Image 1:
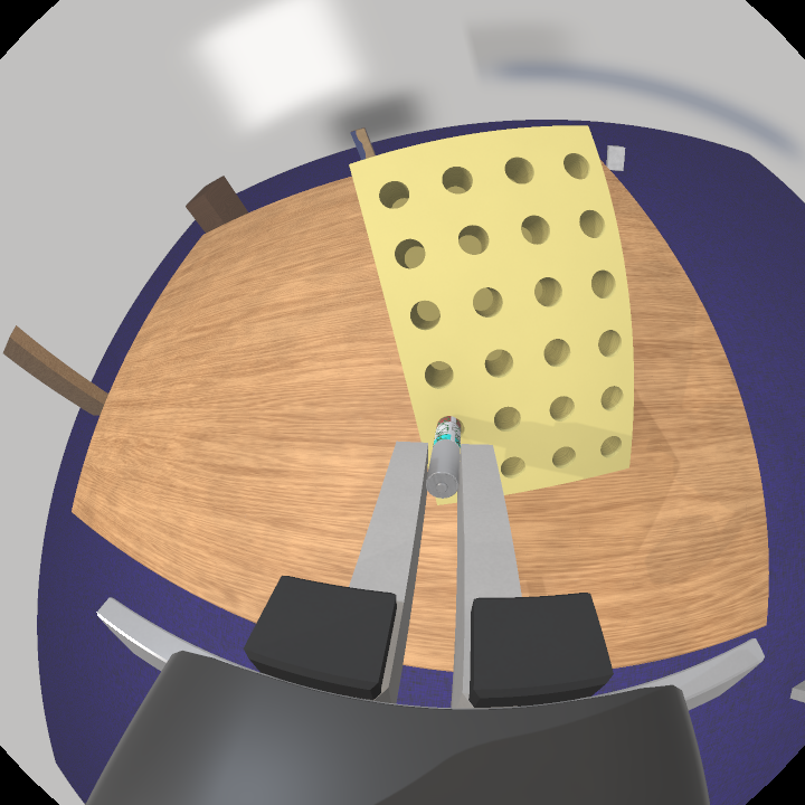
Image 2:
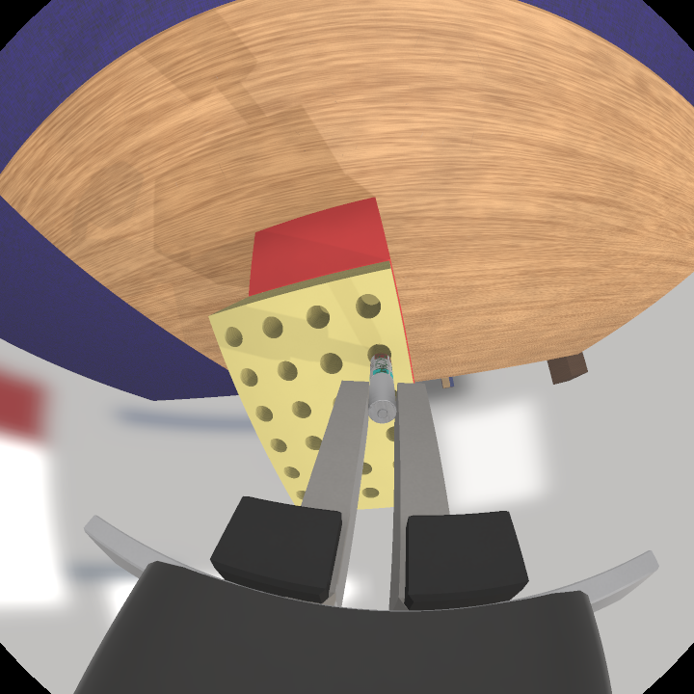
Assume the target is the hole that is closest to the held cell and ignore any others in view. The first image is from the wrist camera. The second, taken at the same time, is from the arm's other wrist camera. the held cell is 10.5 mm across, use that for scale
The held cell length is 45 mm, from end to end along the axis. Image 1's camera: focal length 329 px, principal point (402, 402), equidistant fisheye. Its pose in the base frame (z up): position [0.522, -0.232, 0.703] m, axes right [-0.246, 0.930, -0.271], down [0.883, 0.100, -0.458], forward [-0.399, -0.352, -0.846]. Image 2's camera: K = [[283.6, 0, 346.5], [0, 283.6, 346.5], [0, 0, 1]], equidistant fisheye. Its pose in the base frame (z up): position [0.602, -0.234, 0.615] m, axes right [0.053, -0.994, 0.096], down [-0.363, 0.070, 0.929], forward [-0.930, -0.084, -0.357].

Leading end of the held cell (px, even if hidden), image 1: (449, 426)
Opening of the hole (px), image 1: (450, 429)
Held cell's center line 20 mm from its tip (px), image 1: (446, 449)
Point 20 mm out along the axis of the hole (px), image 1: (450, 451)
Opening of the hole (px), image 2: (379, 355)
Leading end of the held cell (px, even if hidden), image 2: (380, 362)
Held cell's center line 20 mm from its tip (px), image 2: (381, 381)
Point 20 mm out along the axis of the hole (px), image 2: (378, 372)
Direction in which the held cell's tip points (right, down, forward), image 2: [0.09, -0.36, 0.93]
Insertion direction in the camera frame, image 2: [0.13, -0.36, 0.92]
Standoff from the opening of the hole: 2.9 mm
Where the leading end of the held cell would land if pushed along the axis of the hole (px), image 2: (381, 360)
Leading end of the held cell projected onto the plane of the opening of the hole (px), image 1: (449, 423)

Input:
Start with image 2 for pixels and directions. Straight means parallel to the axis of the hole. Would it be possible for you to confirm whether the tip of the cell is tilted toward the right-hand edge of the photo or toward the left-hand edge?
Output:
It is tilted toward the left-hand edge.

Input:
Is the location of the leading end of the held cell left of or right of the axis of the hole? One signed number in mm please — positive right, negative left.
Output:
1.0

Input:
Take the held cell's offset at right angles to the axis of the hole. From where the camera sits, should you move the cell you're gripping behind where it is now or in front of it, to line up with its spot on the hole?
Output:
In front

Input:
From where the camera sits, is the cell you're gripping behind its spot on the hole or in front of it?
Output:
Behind
